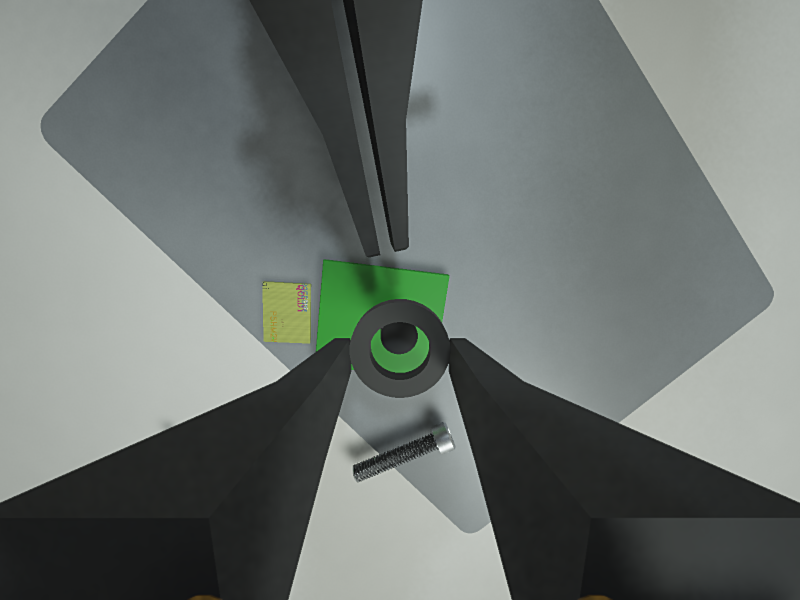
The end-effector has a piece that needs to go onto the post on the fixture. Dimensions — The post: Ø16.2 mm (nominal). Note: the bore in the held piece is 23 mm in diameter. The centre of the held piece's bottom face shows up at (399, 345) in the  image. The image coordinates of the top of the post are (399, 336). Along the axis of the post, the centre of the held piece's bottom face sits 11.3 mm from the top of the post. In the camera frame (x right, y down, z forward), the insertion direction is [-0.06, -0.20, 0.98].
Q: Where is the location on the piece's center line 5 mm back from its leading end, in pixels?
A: (399, 350)
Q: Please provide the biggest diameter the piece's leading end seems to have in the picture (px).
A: 96 px
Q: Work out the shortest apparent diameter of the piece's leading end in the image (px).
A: 90 px
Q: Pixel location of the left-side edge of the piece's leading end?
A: (353, 353)
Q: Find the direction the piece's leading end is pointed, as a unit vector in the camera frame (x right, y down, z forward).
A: [0.00, -0.20, 0.98]
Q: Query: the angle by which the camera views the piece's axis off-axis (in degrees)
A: 20 deg
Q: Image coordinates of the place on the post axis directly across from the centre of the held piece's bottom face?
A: (400, 345)
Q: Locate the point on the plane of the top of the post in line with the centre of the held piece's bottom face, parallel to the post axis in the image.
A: (398, 336)
